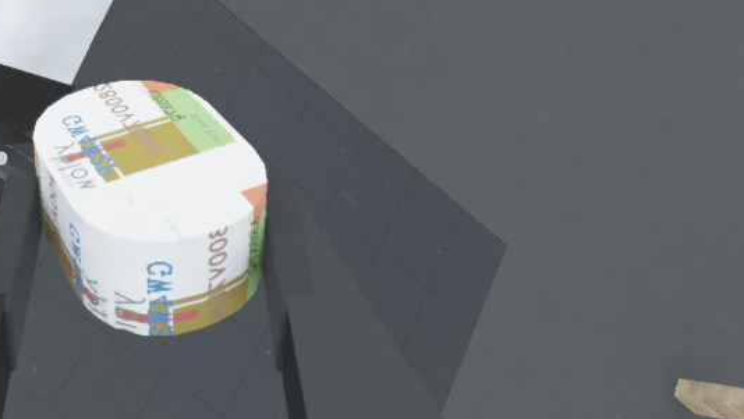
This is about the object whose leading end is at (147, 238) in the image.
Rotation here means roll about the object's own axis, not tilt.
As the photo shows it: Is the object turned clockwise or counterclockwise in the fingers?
counterclockwise
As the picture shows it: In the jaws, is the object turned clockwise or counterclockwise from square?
counterclockwise
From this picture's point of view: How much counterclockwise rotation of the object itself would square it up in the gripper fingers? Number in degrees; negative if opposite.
-26.4
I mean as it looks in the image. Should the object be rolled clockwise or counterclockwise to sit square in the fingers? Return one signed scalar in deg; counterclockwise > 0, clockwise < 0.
-26.4
